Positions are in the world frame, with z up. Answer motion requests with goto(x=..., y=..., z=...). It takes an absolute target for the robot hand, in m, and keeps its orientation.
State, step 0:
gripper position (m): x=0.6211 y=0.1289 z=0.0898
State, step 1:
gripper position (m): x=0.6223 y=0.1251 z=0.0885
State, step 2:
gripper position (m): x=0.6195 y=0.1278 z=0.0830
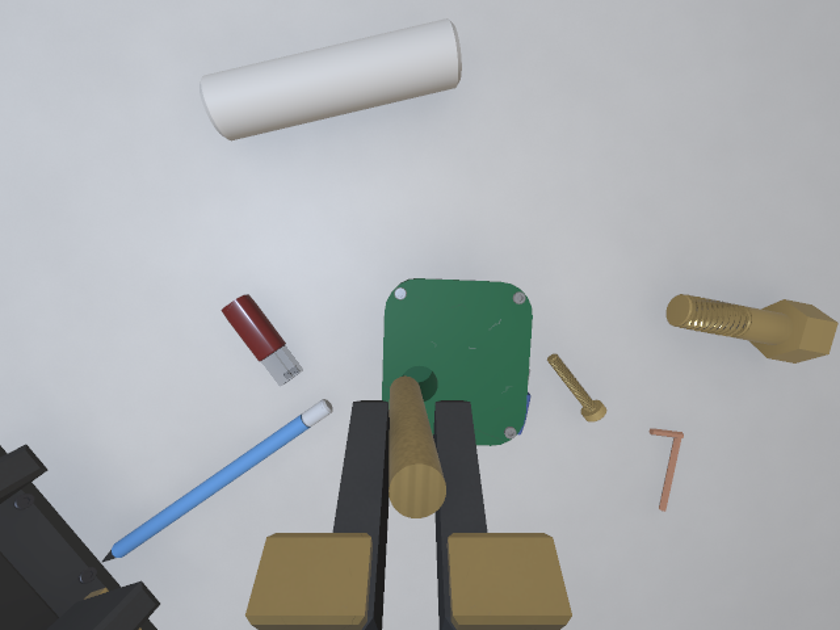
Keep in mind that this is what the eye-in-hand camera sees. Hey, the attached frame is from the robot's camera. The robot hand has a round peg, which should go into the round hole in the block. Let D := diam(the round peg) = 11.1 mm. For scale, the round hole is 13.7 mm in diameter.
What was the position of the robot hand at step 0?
x=0.6211 y=0.1289 z=0.0898
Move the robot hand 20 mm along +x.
goto(x=0.6395, y=0.1278, z=0.0830)
